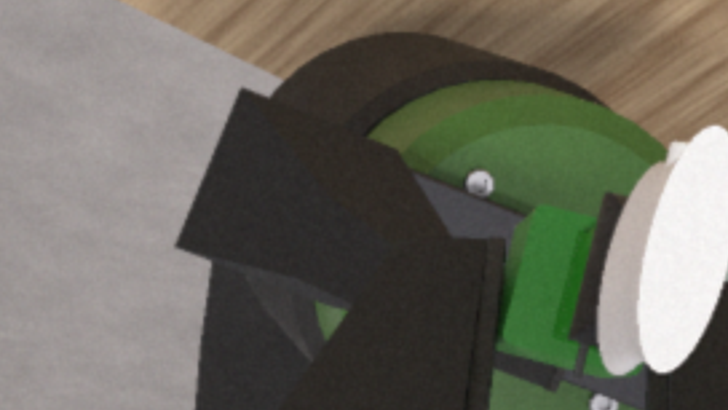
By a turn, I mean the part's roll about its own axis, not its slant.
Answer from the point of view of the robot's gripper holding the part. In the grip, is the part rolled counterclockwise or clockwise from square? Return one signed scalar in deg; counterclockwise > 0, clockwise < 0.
-10.1
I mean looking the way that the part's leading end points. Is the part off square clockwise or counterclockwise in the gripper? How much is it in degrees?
clockwise, 10.1 degrees
